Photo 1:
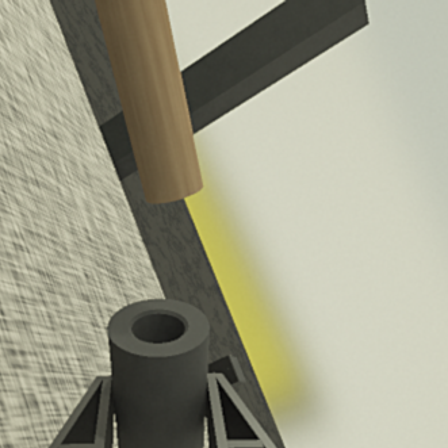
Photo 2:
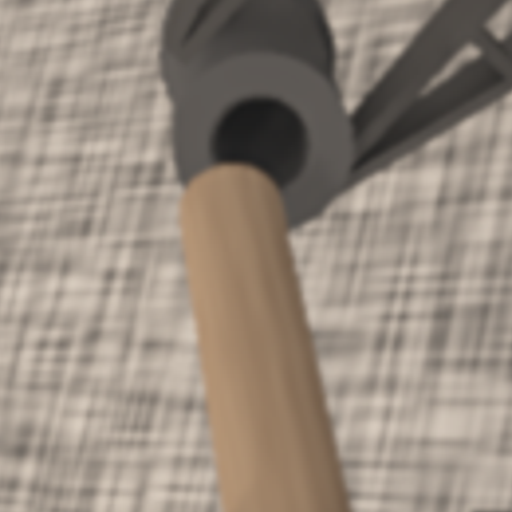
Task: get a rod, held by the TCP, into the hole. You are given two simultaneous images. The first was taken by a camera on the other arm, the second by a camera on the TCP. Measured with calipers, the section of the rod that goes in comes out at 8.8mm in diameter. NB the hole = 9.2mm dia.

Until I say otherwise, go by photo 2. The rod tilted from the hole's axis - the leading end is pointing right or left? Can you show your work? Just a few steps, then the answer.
Leading end at [230, 212]
30 mm back along its center line: [272, 434]
If it were straight, that would be at [242, 336]
The difference has a component of 27.5 px right
At about 14.19 px/mm, that's 27.5 / 14.19 = 1.9 mm
Its rear end leans asin(1.9 / 30) = 4° that way, so its leading end points left
So: left

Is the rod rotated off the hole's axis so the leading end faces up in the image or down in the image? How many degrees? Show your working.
Leading end at [230, 212]
30 mm back along its center line: [272, 434]
If it were straight, that would be at [242, 336]
The difference has a component of 104.6 px down in the image
At about 13.29 px/mm, that's 104.6 / 13.29 = 7.9 mm
Its rear end leans asin(7.9 / 30) = 15° that way, so its leading end points up in the image
So: 15 deg up

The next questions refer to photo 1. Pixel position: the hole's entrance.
[158, 325]

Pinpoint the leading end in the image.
[174, 193]

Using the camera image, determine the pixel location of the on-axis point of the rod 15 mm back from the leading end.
[148, 81]

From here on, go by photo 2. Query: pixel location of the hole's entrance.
[262, 146]

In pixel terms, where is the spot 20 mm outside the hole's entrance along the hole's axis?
[272, 206]

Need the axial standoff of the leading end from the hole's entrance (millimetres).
22.0

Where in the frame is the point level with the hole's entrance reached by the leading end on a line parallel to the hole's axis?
[224, 145]

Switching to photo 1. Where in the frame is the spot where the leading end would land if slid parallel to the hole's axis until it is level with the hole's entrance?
[174, 318]

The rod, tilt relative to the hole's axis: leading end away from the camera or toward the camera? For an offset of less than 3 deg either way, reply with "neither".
toward
